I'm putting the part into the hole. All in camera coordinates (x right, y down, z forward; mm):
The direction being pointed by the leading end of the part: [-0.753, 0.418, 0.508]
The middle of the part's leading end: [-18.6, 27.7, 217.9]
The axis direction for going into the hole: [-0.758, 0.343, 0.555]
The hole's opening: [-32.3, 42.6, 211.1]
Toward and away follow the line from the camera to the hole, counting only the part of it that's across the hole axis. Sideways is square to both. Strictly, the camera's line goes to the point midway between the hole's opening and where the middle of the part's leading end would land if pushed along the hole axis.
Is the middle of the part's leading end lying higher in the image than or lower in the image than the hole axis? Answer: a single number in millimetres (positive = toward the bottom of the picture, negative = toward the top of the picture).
-10
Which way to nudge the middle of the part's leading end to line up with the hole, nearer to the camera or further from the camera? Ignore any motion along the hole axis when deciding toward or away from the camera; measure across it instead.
Nearer
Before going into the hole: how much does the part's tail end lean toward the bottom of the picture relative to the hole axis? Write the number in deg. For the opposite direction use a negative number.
-4
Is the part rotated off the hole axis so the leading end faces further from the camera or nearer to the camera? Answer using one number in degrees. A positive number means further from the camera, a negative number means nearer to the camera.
-2
